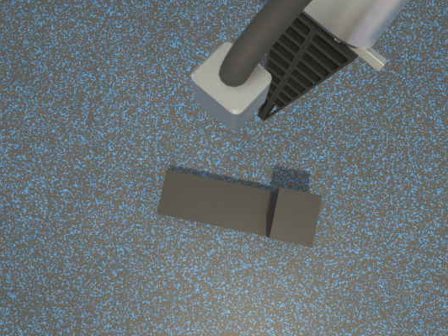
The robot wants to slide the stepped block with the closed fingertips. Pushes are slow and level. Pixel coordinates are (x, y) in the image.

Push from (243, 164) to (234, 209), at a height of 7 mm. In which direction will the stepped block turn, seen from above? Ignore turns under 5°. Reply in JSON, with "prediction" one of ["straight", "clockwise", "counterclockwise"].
{"prediction": "counterclockwise"}
